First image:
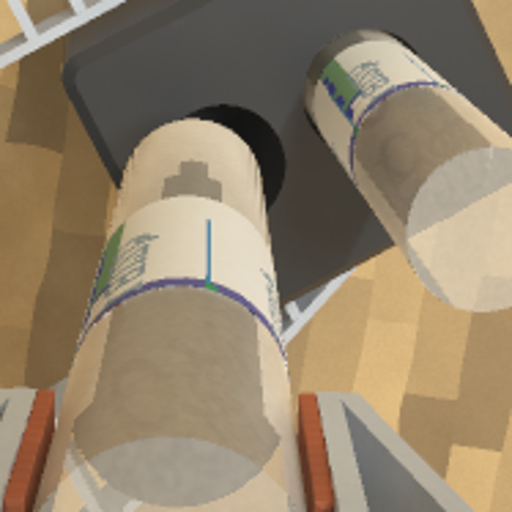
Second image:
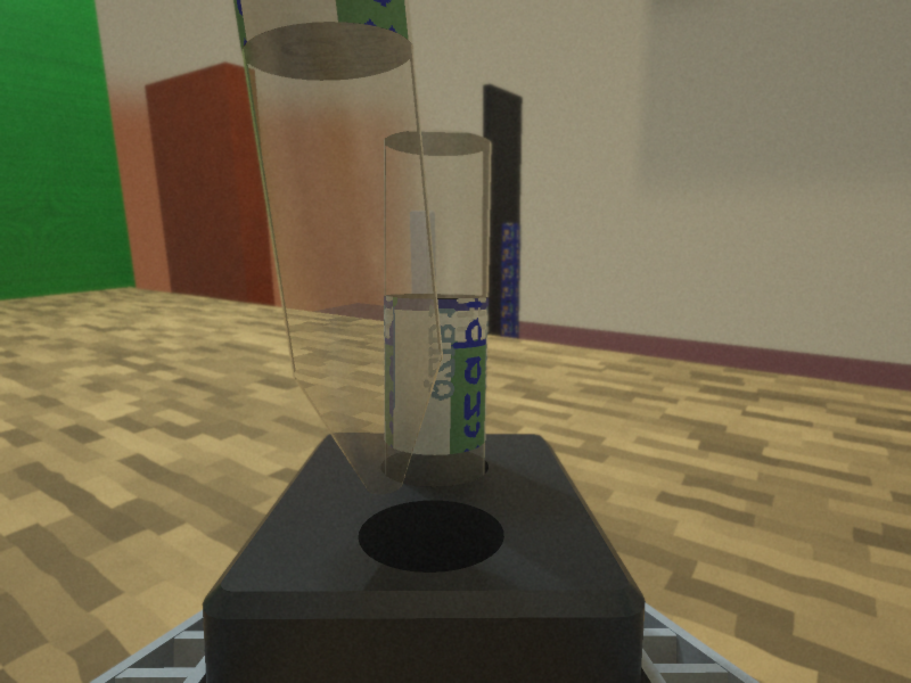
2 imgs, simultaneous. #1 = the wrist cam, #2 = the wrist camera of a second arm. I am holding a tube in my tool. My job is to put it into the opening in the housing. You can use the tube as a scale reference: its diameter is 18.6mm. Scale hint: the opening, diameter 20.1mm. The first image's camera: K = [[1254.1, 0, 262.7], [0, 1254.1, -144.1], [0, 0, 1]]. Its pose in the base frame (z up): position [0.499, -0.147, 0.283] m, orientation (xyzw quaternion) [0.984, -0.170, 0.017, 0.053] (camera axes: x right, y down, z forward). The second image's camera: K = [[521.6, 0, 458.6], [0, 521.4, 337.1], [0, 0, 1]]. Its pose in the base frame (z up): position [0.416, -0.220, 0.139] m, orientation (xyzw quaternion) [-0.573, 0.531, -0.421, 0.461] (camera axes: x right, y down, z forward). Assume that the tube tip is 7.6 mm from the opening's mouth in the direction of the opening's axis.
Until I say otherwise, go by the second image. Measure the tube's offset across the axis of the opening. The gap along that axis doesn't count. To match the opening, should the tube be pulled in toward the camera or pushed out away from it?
Pushed out
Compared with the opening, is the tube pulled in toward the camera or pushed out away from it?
Pulled in
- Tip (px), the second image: [384, 485]
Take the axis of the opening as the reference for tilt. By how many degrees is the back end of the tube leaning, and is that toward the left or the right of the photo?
6°, toward the left.
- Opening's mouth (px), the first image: [221, 168]
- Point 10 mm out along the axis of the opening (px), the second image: [432, 461]
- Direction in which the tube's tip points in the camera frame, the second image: [0.09, 0.98, 0.20]
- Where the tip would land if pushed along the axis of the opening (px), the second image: [385, 540]
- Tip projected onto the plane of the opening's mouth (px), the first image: [189, 141]
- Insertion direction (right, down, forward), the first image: [-0.15, -0.08, 0.99]
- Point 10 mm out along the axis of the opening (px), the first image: [229, 190]
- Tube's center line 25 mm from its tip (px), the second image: [361, 298]
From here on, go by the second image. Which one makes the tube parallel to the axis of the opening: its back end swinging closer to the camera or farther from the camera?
Farther
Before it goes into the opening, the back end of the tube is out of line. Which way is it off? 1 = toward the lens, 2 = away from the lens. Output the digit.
1
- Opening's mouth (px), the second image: [431, 531]
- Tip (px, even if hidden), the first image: [194, 156]
